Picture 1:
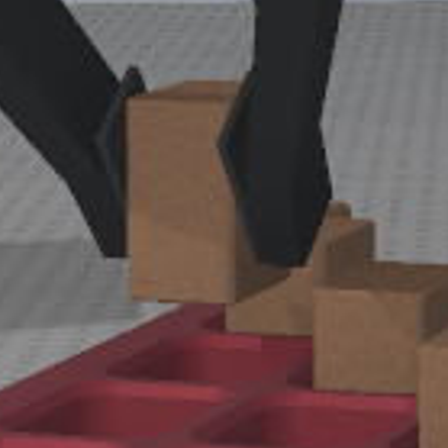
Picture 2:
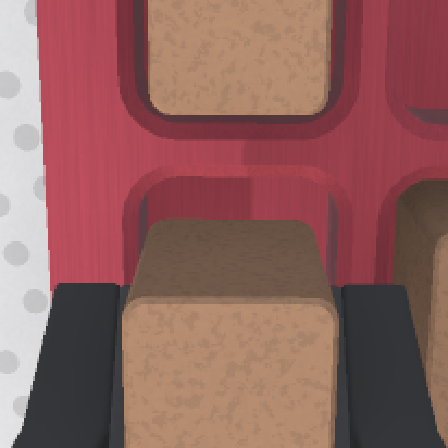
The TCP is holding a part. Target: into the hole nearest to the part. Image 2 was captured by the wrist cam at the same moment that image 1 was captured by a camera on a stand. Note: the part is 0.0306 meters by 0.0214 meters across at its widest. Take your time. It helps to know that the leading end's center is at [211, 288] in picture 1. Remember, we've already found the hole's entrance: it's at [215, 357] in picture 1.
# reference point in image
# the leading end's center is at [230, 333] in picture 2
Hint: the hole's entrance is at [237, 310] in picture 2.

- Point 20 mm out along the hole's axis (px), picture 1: [213, 250]
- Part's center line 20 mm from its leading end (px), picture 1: [210, 181]
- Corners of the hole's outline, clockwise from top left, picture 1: [103, 374], [184, 334], [322, 342], [247, 382]
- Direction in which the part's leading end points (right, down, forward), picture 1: [0.00, 1.00, 0.08]
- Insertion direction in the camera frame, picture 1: [0.01, 1.00, 0.07]
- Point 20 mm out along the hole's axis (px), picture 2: [236, 355]
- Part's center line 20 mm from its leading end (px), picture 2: [229, 385]
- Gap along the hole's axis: 12.8 mm
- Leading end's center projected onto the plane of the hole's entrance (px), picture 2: [230, 305]
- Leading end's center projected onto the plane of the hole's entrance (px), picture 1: [212, 356]
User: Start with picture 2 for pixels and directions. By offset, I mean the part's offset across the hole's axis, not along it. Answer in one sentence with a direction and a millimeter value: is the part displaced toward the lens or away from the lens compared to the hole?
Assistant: It is displaced 0.7 mm toward the lens.
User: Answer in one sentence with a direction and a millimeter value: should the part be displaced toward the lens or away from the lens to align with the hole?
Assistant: It should be displaced 0.7 mm away from the lens.
